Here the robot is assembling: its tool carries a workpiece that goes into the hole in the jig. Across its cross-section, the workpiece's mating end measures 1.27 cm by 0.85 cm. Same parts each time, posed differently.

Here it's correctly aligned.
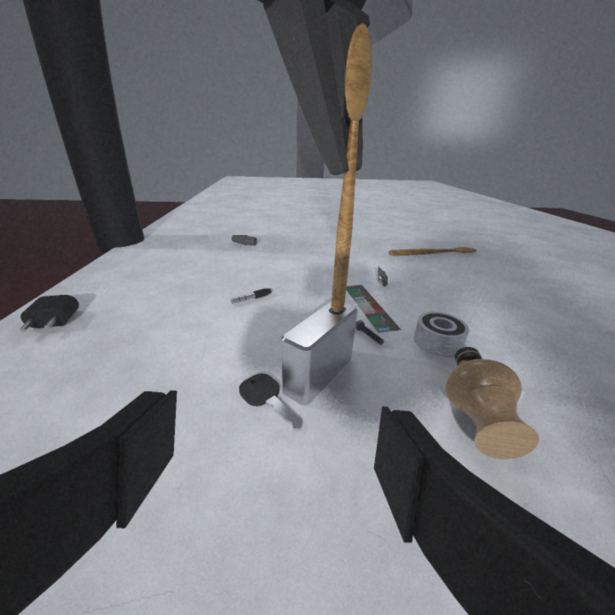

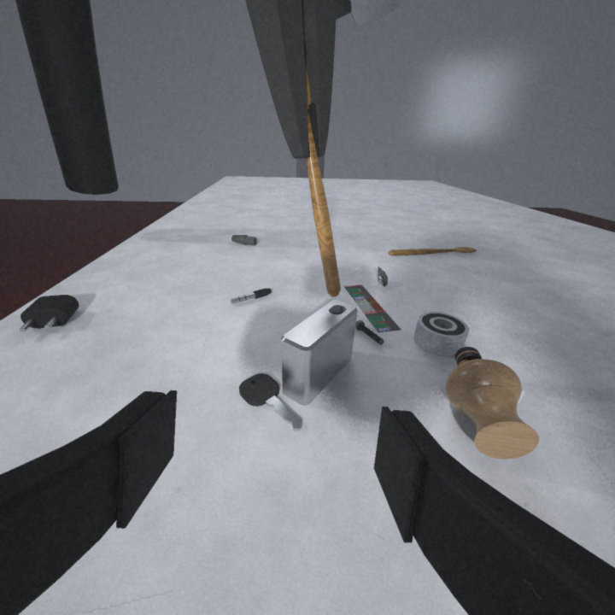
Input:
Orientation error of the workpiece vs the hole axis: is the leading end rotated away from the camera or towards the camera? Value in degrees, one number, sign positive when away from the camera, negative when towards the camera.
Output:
-8

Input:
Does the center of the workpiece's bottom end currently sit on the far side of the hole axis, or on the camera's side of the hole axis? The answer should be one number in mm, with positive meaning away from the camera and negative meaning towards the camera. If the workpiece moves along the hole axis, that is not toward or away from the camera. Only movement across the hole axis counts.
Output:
3

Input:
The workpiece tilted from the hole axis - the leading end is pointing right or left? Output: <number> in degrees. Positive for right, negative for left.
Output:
14

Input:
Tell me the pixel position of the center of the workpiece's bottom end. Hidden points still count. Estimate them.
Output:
(334, 295)

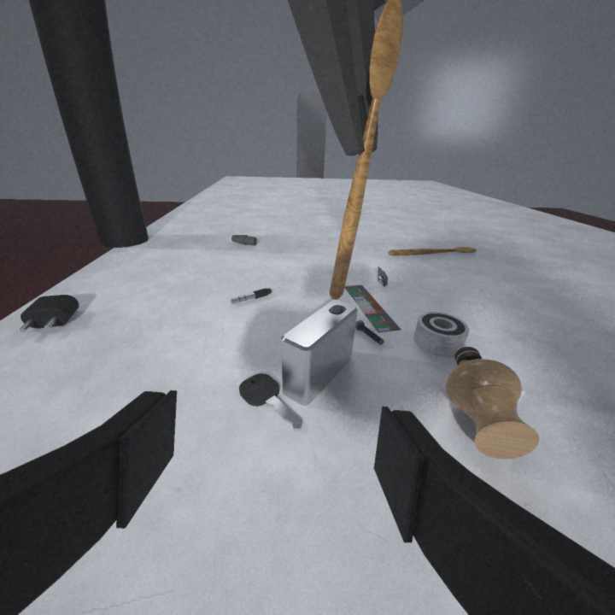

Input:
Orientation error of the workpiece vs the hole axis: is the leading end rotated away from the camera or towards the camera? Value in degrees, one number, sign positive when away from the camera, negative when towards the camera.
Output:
-2

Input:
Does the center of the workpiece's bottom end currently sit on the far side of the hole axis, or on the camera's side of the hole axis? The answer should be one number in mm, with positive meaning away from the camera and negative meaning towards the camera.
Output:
-2

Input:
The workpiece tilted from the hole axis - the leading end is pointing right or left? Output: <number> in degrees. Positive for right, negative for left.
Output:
-6

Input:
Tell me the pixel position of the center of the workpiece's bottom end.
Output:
(335, 297)

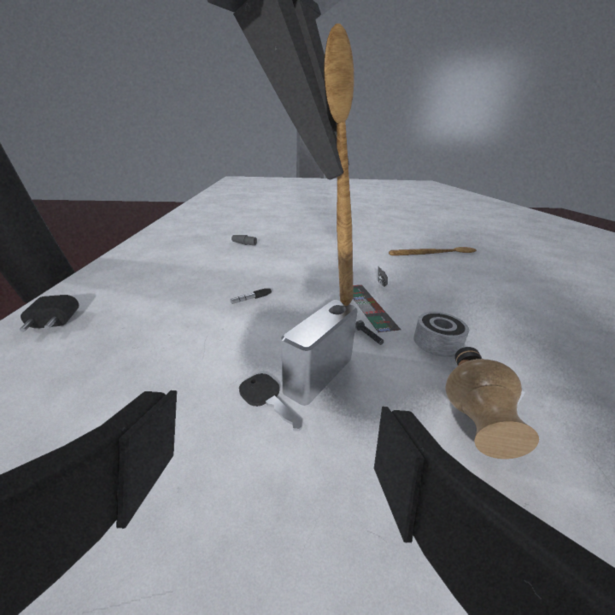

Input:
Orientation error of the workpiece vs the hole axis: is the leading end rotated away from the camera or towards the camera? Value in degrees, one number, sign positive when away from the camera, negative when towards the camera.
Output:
6

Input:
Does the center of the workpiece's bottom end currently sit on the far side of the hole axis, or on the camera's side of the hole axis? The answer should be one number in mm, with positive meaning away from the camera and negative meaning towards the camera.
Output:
11

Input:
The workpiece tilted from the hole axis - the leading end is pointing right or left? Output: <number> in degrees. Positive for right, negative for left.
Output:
7

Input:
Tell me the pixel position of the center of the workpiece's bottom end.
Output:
(346, 303)

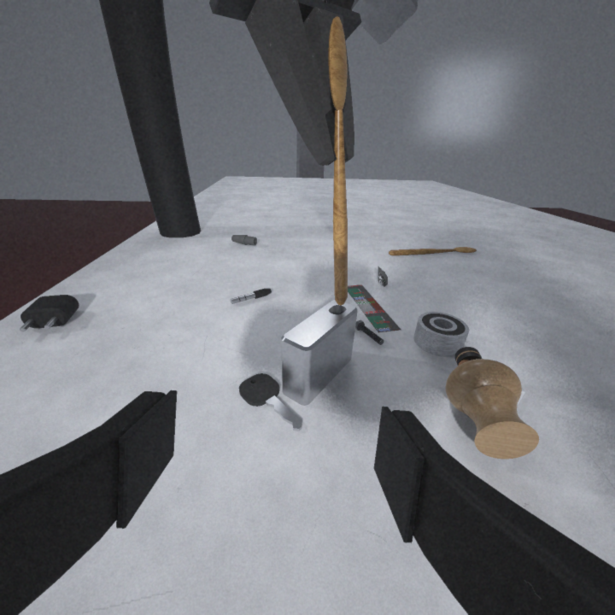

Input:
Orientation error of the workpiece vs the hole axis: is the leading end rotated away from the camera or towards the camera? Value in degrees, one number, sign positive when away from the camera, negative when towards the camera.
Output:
-3

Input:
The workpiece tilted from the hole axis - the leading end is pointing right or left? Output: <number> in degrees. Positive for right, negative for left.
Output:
6

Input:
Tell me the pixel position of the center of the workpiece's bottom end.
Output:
(341, 303)
